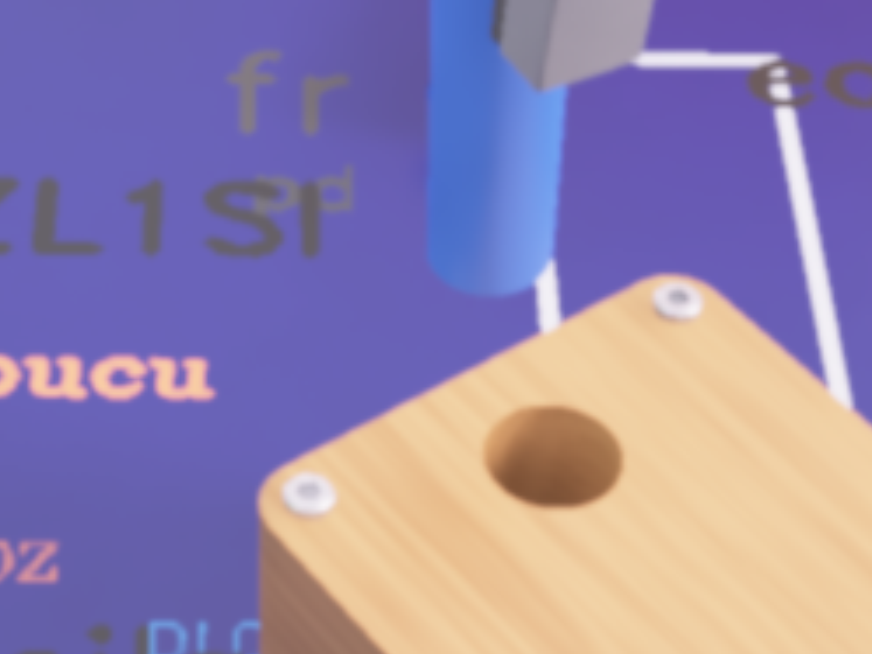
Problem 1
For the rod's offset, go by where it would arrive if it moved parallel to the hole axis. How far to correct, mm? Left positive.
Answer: -9.5 mm

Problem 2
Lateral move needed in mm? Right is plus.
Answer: 9.5 mm

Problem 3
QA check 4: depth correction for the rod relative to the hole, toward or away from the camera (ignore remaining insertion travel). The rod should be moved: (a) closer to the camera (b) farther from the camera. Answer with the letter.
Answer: a

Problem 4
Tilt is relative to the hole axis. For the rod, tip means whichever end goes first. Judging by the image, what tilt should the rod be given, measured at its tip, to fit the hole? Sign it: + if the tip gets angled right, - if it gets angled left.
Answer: -3°

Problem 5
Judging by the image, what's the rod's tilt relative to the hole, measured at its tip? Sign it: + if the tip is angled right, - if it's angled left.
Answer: 3°
